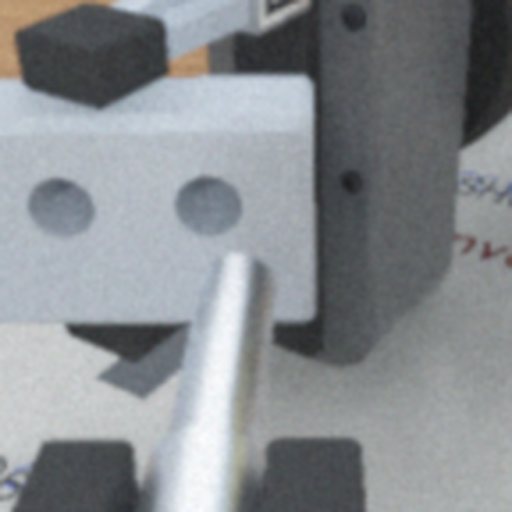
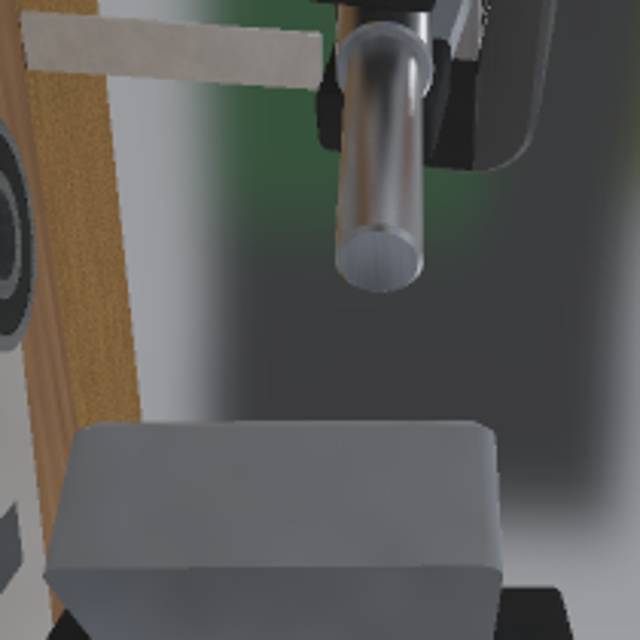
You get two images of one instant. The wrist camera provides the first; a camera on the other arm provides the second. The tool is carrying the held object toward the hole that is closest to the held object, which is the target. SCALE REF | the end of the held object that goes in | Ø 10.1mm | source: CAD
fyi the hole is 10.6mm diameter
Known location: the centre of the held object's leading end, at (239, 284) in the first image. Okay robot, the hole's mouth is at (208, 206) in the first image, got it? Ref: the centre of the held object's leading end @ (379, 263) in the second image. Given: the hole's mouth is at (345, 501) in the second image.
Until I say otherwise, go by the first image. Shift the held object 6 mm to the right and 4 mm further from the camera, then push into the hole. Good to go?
No. That move goes the wrong way. Shift the held object 6 mm to the left and 4 mm further from the camera. Then guide it straight in.
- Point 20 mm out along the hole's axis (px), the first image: (197, 275)
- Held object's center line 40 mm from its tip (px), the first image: (204, 496)
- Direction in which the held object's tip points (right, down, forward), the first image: [0.05, -0.58, 0.81]
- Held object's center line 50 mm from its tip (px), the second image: (385, 13)
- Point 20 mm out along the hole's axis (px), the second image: (351, 352)
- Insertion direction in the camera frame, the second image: [0.01, 0.87, -0.49]
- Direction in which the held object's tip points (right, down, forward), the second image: [0.01, 0.85, -0.52]
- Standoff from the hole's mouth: 27 mm
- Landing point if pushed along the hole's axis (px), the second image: (374, 466)
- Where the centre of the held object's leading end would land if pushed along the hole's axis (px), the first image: (249, 187)

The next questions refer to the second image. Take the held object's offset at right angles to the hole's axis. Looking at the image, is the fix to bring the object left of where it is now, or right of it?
The fix is to bring it left.

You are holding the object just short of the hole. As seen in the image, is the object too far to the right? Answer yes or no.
Yes
